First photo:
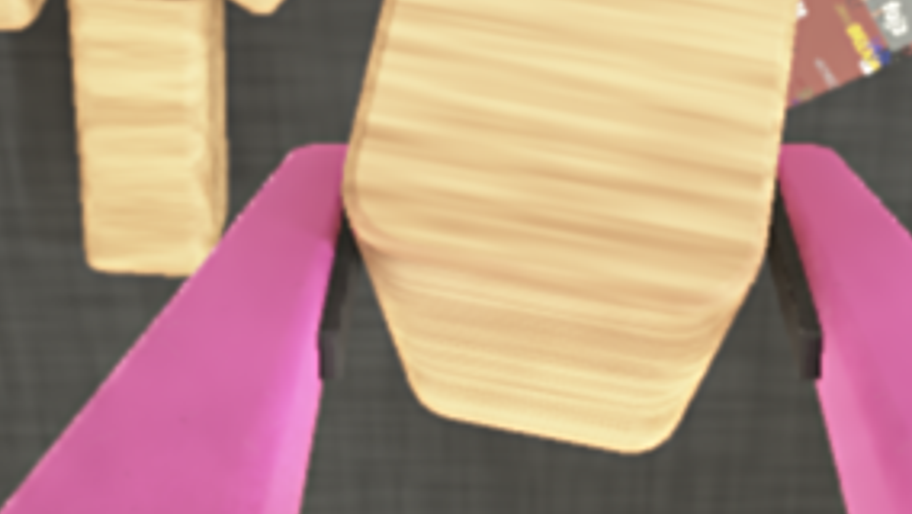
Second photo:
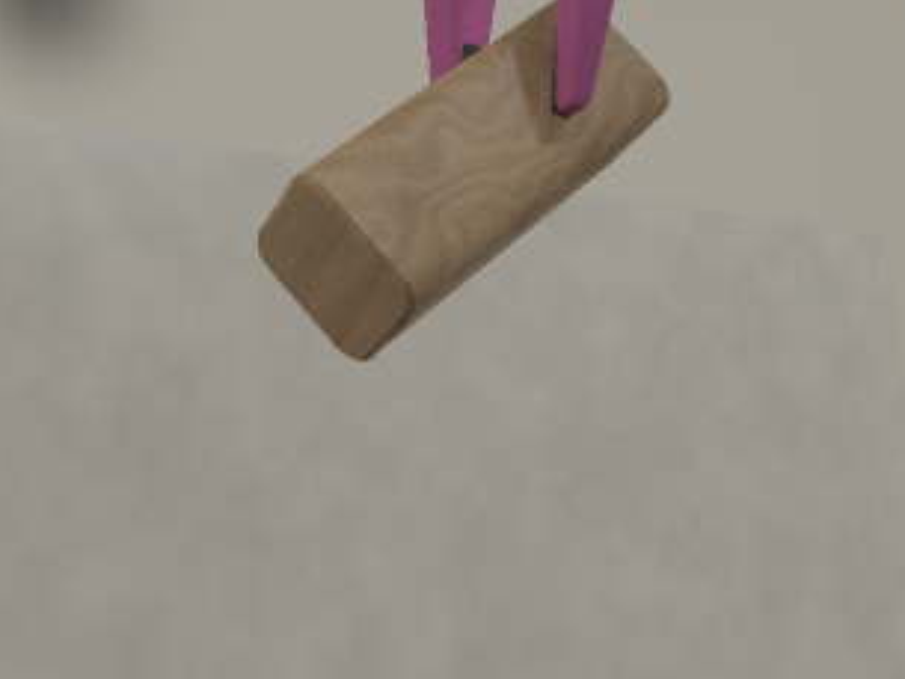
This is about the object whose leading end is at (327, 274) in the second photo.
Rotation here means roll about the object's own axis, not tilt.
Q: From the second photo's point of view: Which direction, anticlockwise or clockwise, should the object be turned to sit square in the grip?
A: clockwise
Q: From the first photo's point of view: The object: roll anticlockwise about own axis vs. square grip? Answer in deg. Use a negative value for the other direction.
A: -11
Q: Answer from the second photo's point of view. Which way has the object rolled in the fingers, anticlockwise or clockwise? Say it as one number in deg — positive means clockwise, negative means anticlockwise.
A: -11
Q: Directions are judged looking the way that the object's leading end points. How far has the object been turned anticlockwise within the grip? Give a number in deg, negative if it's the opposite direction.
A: -11
